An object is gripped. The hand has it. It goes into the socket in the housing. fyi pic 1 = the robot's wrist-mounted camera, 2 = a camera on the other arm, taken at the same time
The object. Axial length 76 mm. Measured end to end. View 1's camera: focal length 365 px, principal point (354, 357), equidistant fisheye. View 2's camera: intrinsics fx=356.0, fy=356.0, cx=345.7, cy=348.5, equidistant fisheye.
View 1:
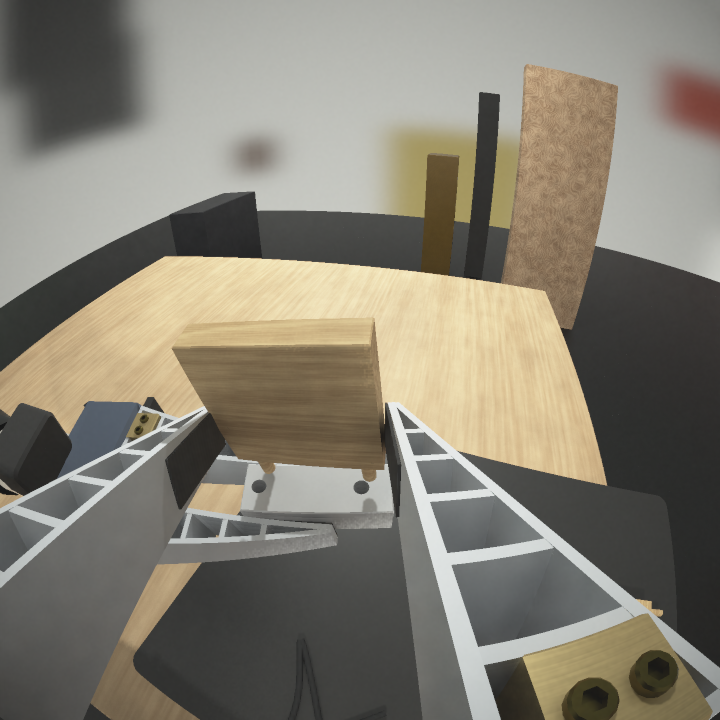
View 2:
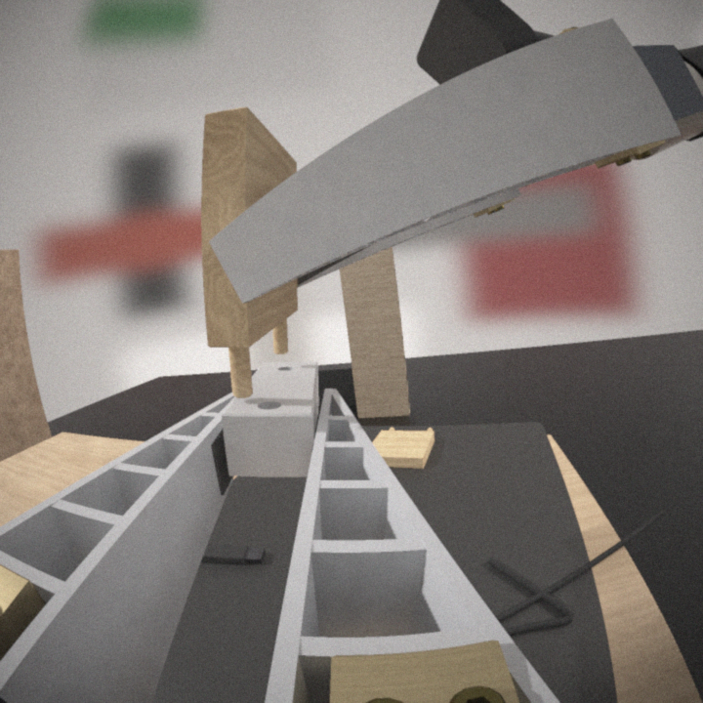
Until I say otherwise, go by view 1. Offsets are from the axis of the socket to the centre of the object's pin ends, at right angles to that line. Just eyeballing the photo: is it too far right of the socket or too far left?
It's too far right.
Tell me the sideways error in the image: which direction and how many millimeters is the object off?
Right, 5 mm
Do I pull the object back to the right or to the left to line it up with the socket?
left
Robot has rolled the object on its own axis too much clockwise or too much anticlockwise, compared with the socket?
clockwise
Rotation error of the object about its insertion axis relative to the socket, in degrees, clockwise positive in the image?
+8
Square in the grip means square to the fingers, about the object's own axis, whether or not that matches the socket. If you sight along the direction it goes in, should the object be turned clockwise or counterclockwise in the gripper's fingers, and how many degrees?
Counterclockwise, 8 degrees
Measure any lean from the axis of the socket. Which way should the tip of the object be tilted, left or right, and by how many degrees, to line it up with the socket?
Left, 5 degrees
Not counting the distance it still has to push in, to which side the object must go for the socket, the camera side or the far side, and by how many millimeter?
To the camera side, 4 mm.
